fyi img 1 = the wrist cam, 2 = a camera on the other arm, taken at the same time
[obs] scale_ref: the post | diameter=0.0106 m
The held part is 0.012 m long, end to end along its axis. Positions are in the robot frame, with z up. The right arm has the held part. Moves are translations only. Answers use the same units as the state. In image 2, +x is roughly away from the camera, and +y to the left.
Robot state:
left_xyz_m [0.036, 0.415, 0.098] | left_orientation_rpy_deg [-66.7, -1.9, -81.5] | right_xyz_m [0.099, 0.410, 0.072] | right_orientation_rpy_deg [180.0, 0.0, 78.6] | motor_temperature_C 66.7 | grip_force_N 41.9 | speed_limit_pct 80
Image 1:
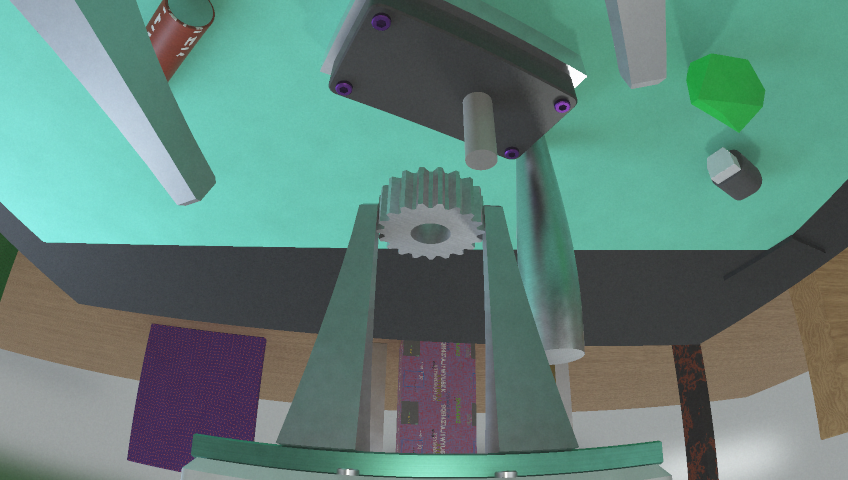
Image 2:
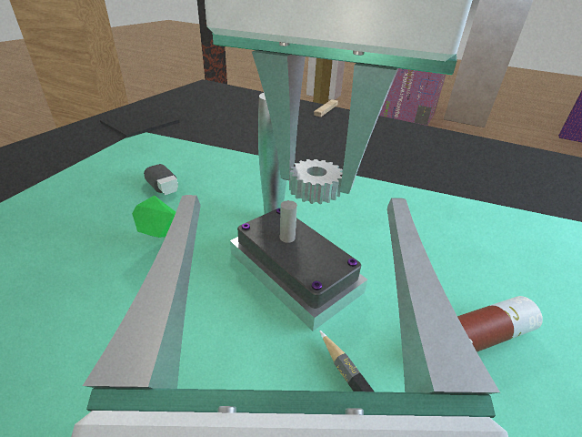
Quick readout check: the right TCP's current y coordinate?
0.410 m

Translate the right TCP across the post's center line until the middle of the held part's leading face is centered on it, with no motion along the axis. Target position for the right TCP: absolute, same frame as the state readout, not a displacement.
[0.101, 0.426, 0.072]
